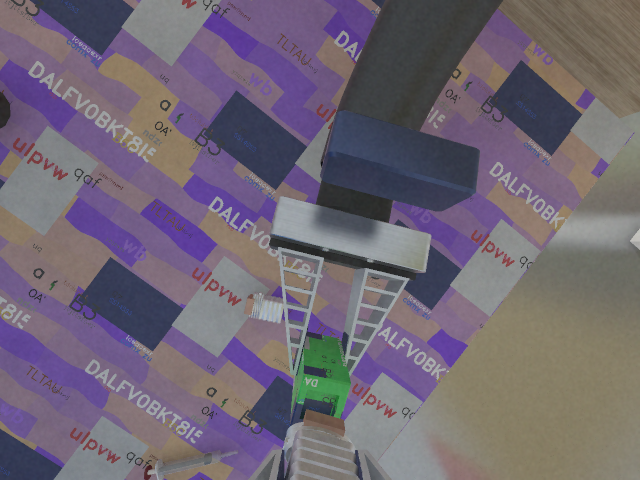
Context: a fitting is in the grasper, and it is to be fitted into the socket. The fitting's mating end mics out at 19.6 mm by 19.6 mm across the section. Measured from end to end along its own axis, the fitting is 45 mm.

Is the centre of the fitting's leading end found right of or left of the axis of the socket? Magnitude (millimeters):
Left, 1 mm
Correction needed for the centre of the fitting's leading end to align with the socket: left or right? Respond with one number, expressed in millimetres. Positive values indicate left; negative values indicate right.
-1
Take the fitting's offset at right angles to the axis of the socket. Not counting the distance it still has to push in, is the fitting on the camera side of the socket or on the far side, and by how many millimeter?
On the camera side, 9 mm.
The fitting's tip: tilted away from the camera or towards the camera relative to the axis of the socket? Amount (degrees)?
Away, 10 deg
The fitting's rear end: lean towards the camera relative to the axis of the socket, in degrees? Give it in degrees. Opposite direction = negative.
10
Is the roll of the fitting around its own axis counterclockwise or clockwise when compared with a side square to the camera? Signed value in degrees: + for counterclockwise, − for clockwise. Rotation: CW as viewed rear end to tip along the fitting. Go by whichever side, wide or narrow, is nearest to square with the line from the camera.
-16
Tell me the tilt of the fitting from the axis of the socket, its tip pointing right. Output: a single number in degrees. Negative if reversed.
2
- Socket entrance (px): (319, 407)
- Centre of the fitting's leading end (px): (319, 432)
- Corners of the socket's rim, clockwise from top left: (307, 389), (339, 395), (331, 424), (299, 418)
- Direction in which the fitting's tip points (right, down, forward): [0.00, 0.04, 1.00]
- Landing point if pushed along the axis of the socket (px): (317, 394)
